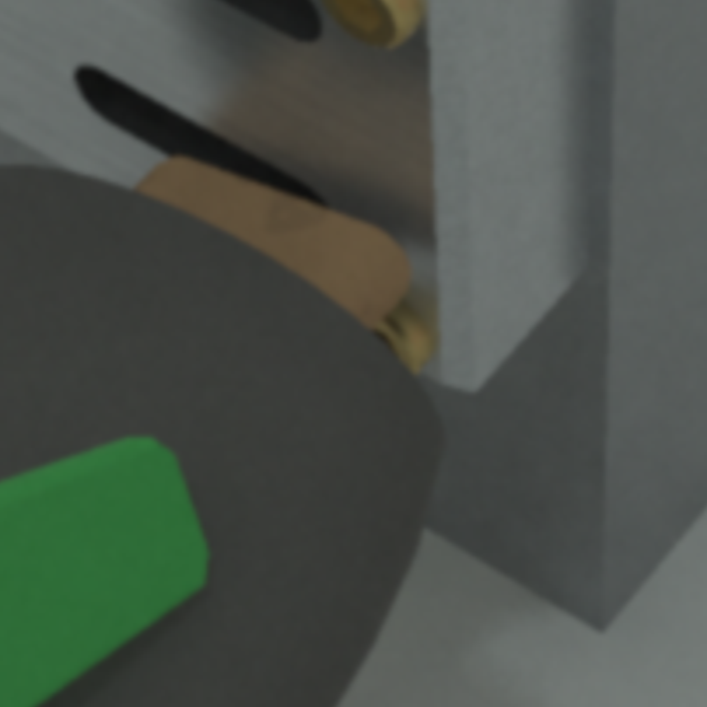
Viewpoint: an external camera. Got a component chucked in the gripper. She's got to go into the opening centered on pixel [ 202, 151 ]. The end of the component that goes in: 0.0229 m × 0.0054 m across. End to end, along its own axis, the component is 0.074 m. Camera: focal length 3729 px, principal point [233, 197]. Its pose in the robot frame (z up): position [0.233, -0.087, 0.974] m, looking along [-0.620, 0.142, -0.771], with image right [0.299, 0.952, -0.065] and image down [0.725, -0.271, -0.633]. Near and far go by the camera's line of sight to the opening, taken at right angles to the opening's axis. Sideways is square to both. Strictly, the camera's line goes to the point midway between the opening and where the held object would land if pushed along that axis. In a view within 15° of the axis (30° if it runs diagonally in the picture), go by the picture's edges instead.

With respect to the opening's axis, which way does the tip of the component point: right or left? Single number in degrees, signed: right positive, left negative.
0

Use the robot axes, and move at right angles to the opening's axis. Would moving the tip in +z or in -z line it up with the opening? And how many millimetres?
-z, 0.4 mm

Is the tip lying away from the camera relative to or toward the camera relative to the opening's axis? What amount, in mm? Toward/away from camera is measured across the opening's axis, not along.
toward, 4.6 mm

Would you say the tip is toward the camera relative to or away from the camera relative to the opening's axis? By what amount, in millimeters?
toward, 4.6 mm

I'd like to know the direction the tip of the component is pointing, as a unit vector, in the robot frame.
[-0.56, 0.83, 0.00]

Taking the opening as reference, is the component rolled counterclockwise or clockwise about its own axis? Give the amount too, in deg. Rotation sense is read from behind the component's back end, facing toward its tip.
counterclockwise, 14°

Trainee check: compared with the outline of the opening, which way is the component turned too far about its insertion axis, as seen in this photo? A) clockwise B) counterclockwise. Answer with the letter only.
B

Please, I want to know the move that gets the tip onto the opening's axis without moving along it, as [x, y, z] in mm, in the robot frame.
[-7.2, -4.9, -0.4]

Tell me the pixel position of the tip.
[286, 218]

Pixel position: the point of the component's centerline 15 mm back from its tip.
[148, 362]

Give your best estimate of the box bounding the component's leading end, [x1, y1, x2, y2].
[161, 148, 416, 291]

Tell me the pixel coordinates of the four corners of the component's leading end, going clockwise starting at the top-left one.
[161, 148], [399, 235], [416, 291], [181, 202]

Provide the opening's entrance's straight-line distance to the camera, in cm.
25.9 cm

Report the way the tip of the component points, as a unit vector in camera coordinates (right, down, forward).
[0.62, -0.63, 0.47]

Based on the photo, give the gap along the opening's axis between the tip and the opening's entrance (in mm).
1.7 mm

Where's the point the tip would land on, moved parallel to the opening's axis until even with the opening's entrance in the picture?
[301, 203]

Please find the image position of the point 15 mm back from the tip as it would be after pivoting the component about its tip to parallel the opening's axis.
[148, 362]

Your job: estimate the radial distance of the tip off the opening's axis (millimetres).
8.7 mm
